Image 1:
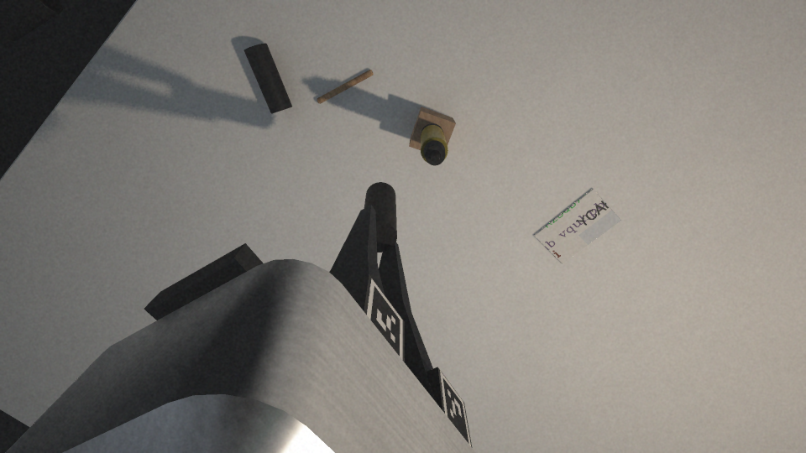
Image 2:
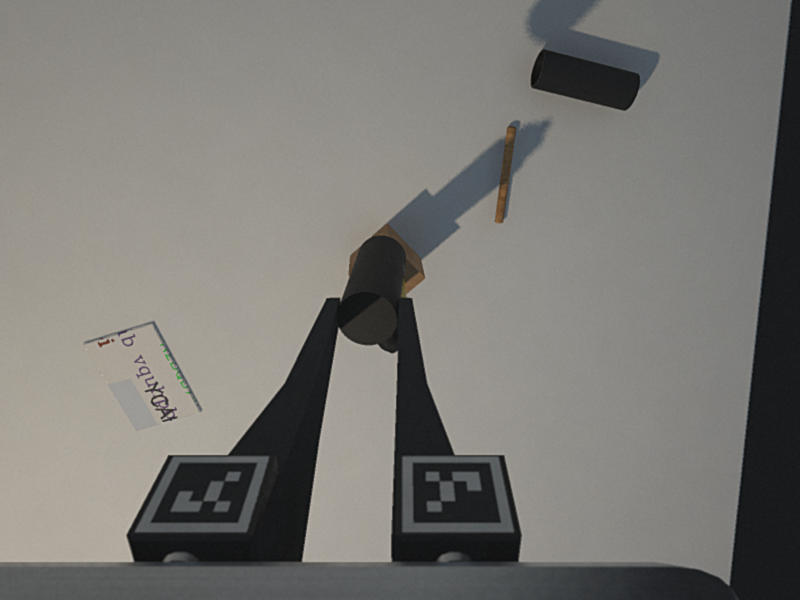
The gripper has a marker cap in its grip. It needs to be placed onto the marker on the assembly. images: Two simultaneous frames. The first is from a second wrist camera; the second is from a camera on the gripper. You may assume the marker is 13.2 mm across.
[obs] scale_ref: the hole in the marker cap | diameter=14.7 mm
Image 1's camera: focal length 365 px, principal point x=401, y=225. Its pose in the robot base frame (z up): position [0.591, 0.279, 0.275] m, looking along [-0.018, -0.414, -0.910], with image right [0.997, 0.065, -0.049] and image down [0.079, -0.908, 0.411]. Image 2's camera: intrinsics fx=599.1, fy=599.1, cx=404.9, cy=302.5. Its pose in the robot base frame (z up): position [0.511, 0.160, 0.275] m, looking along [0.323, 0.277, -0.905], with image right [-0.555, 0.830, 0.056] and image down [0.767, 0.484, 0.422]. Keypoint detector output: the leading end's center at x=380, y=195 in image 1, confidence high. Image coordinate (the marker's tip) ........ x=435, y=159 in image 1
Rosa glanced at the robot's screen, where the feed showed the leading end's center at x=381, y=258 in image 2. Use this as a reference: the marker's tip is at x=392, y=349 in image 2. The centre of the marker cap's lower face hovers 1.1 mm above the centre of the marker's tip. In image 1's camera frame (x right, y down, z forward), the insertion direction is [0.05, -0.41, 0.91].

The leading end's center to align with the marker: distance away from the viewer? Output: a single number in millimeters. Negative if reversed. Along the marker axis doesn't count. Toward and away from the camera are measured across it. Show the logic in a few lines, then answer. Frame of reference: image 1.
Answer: Image 1: leading end at x=380, y=195, marker at x=435, y=159
Image 2: leading end at x=381, y=258, marker at x=392, y=349
Let g be the gap along the axis, d the offset away from image 1's camera, and s the offset to the right in image 1
s ≈ -29.0 mm
In image 1 it looks 16.1 mm out along the axis: 0.24 g + 0.93 d + 0.27 s = 16.1
In image 2 it looks -33.0 mm out along the axis: 0.49 g - 0.55 d + 0.67 s = -33.0
Solving: g = 0.9 mm, d = 25.5 mm
Final answer: -25.5
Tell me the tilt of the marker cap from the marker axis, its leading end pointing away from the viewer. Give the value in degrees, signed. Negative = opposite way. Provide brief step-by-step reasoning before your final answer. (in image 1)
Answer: If it were straight, the marker cap would be seen about 21° from end-on
It's seen about 25° from end-on
Its back end leans 25 - 21 = 4° away from the viewer, so its leading end points toward the viewer
Final answer: -4
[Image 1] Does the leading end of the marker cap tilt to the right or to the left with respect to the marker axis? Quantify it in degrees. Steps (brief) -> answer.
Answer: Leading end at x=380, y=195
30 mm back along its center line: x=379, y=219
If it were straight, that would be at x=375, y=215
The difference has a component of 4.9 px to the right
At about 1.92 px/mm, that's 4.9 / 1.92 = 2.6 mm
Its back end leans asin(2.6 / 30) = 5° that way, so its leading end points to the left
Final answer: left, 5°
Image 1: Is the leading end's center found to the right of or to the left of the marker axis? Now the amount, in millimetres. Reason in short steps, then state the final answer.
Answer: Leading end at x=380, y=195, marker at x=435, y=159
Gap along the axis ≈ 1.1 mm
Pushed straight on, it lands at x=381, y=195
Its miss has a component of 49.8 px to the left
Scale that way ≈ 1.72 px/mm
Offset = 49.8 / 1.72 = 29.0 mm
Final answer: left, 29.0 mm
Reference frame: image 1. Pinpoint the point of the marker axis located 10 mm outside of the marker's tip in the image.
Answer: x=436, y=163
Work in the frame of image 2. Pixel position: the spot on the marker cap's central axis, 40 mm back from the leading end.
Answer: x=369, y=307
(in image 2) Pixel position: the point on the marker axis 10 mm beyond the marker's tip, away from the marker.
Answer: x=393, y=362
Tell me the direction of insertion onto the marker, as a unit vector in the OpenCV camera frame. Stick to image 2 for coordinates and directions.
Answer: [-0.06, -0.42, 0.90]
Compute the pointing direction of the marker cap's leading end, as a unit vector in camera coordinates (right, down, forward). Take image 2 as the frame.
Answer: [0.06, -0.44, 0.90]
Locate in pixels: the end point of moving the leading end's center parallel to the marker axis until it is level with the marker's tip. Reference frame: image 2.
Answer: x=381, y=257
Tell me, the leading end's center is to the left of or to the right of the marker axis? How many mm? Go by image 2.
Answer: left, 1.6 mm
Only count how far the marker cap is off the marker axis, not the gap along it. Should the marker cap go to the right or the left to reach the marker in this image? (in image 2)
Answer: The right
